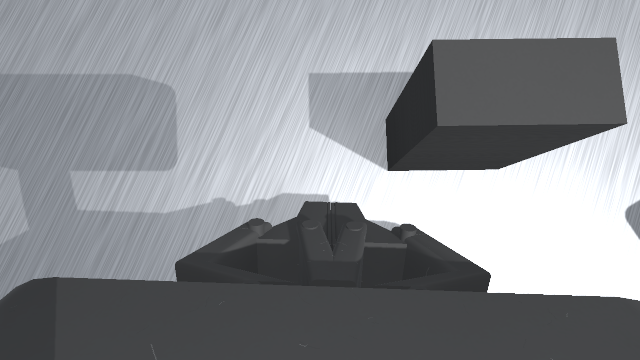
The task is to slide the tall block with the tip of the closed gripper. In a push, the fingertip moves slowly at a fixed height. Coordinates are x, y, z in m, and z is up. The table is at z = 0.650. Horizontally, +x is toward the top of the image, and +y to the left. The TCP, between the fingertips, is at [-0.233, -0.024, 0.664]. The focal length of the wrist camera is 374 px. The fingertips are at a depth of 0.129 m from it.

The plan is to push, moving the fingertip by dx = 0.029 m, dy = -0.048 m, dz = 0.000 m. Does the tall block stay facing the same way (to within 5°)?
Yes

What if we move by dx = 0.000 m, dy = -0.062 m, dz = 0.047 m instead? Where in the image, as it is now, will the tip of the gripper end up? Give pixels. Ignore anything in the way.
[615, 227]
